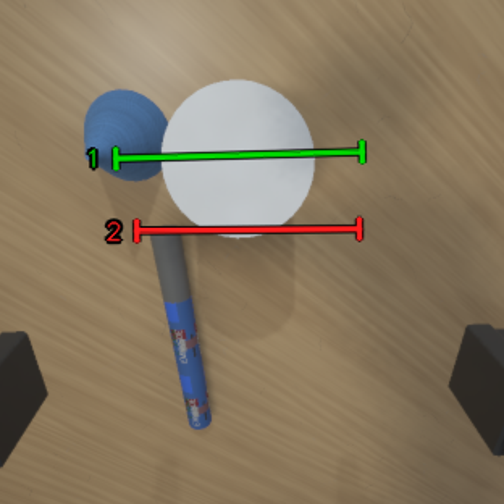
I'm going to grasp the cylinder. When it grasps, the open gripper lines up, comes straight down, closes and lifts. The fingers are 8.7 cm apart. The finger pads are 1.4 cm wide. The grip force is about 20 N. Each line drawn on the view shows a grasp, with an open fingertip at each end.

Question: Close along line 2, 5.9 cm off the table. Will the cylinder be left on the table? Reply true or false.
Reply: true
